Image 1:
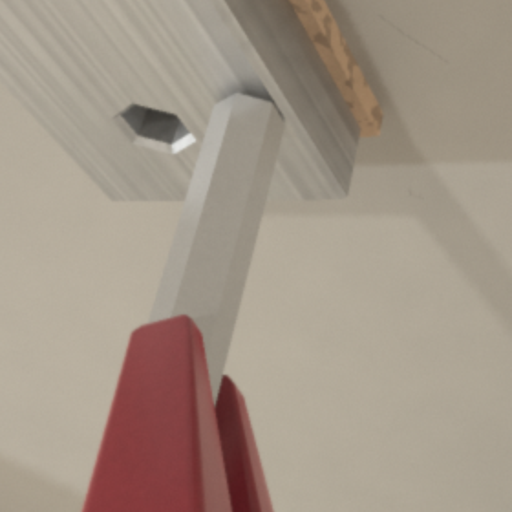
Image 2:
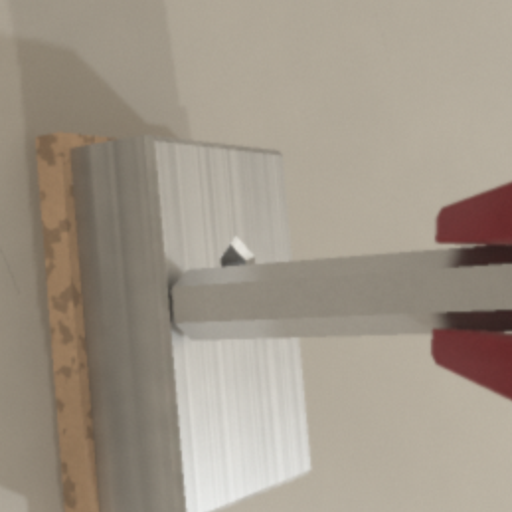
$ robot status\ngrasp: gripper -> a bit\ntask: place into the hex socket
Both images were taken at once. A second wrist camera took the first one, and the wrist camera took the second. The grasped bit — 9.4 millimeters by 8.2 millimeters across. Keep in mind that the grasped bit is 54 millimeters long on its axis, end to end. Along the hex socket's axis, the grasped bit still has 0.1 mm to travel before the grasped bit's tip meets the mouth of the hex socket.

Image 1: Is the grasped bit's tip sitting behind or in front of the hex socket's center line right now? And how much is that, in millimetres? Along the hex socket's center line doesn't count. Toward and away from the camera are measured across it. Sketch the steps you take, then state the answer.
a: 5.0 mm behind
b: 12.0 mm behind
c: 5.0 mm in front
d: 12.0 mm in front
Image 1: leading end at (250, 111), hex socket at (153, 129)
Image 2: leading end at (185, 305), hex socket at (239, 278)
Let g be the gap along the axis, d the offset away from image 1's camera, and s the offset to the right in image 1
s ≈ 11.6 mm
In image 1 it looks -6.2 mm out along the axis: 0.86 g + 0.5 d - 0.03 s = -6.2
In image 2 it looks 3.0 mm across the axis (down is positive): -0.81 d - 0.58 s = 3.0
Solving: g = 0.2 mm, d = -12.0 mm
So: d
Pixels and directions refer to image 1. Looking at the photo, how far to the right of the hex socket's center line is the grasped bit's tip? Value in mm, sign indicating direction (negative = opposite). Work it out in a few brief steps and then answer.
Leading end at (250, 111), hex socket at (153, 129)
Gap along the axis ≈ 0.1 mm
Pushed straight in, it lands at (250, 110)
Its miss has a component of 87.1 px to the right
Scale that way ≈ 7.48 px/mm
Offset = 87.1 / 7.48 = 11.6 mm
So: 11.6
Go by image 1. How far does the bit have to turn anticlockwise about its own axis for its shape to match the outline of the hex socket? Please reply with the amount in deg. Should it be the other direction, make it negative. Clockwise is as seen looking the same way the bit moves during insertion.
3
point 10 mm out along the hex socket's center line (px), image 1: (132, 191)
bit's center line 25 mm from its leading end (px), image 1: (201, 289)
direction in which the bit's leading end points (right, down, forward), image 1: [0.26, -0.79, 0.56]
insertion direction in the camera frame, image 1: [0.26, -0.79, 0.56]
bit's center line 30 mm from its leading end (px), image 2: (424, 292)
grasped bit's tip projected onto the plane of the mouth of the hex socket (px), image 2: (184, 305)
